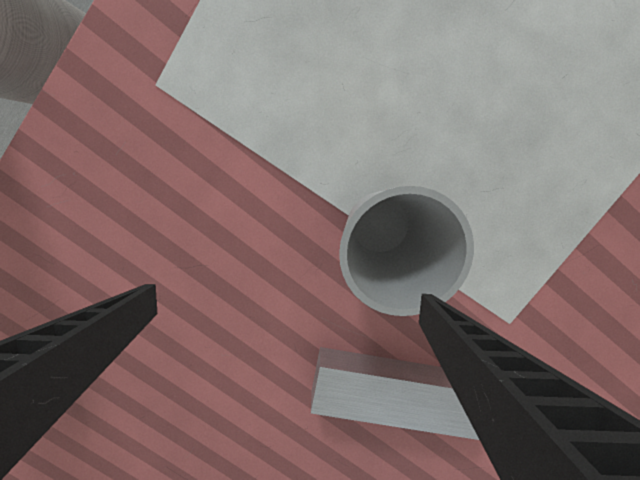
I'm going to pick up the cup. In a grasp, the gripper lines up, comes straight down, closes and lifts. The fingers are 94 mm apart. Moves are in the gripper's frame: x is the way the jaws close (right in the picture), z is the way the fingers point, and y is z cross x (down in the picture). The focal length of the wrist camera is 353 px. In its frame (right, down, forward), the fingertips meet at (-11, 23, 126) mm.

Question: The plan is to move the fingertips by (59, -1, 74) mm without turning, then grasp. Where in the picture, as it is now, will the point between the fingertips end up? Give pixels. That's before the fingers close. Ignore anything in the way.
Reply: (404, 253)

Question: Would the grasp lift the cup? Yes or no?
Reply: Yes
